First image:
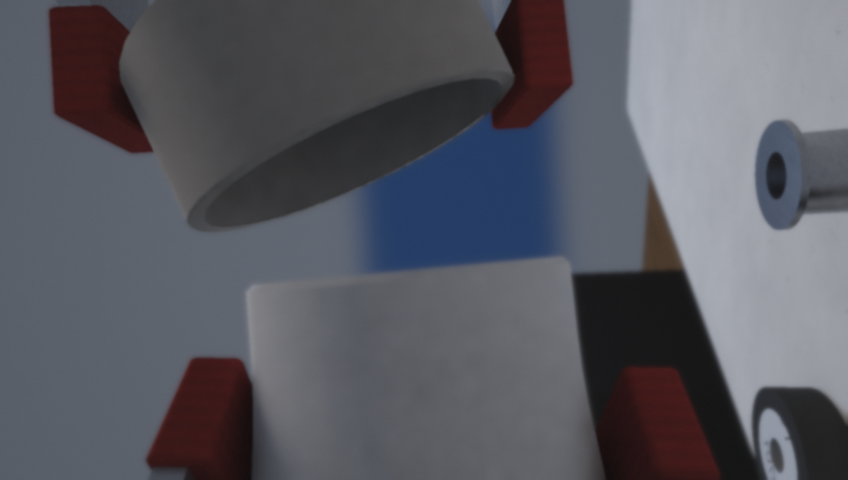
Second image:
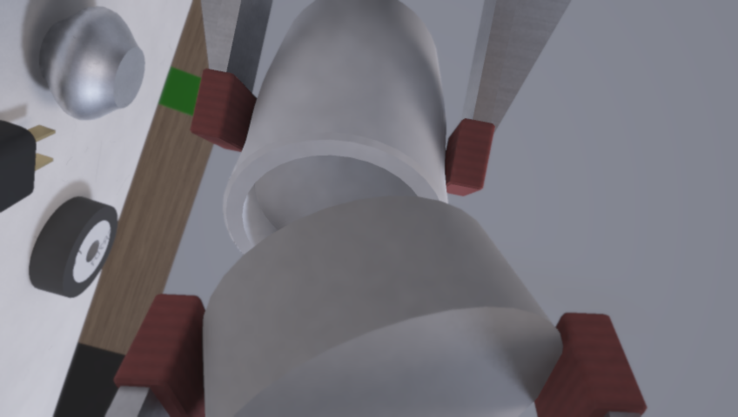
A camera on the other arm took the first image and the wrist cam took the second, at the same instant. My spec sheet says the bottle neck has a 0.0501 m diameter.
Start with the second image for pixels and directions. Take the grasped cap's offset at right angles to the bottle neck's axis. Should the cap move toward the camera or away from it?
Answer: toward
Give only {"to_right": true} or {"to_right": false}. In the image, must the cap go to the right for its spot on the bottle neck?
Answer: {"to_right": false}
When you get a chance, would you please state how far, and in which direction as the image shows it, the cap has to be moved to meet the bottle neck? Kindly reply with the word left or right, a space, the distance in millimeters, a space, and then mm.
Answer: left 6.6 mm
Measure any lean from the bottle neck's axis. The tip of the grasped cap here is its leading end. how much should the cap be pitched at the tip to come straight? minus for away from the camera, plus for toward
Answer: +3.1°
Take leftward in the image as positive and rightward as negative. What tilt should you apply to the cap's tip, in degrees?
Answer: -19.9°
